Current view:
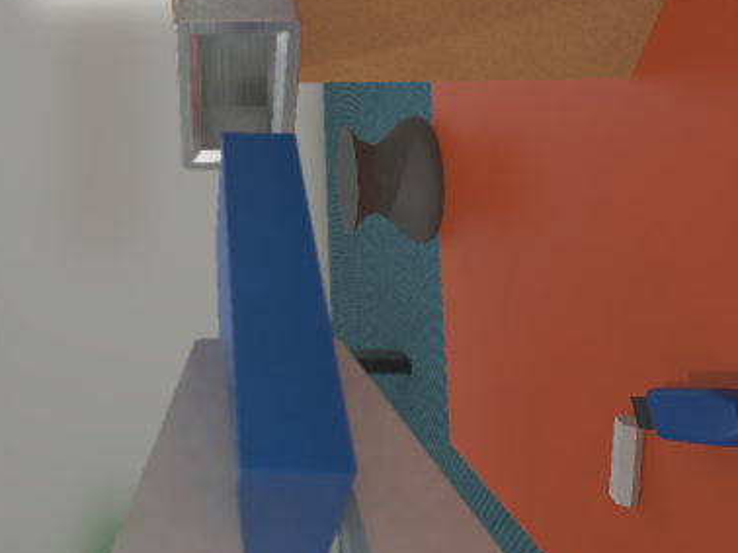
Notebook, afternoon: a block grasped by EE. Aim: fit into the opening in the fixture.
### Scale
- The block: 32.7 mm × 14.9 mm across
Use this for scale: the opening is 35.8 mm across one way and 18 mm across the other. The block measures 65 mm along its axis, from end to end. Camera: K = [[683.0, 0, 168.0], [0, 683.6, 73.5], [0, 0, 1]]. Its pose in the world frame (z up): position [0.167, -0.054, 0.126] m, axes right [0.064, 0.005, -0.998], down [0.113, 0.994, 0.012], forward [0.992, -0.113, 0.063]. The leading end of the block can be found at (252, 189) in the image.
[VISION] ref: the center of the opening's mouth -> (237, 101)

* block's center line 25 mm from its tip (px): (262, 286)
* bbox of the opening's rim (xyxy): [198, 39, 278, 156]
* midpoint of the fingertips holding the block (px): (266, 344)
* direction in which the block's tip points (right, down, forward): [0.03, -0.59, 0.81]
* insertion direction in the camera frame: [0.04, -0.60, 0.80]
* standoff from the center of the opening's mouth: 24.2 mm
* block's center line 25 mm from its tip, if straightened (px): (260, 287)
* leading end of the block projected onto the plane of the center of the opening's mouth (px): (247, 116)
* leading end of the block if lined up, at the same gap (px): (241, 173)
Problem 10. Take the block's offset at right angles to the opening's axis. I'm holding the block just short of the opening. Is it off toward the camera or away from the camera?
It's off away from the camera.
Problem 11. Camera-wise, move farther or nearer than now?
Nearer
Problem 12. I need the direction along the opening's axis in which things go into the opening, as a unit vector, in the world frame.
[0.73, -0.69, 0.00]
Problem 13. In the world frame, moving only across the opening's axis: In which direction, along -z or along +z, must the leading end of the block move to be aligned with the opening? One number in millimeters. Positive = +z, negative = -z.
2.5
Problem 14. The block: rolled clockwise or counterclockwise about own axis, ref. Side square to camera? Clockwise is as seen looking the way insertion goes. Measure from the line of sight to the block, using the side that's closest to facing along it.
clockwise
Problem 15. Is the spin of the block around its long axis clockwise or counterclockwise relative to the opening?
clockwise
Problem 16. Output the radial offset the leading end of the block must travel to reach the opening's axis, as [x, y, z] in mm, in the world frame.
[-3.2, -3.4, 2.5]
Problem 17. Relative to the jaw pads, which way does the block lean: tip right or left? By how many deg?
2° right
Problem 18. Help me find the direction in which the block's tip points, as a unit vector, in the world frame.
[0.74, -0.68, 0.01]
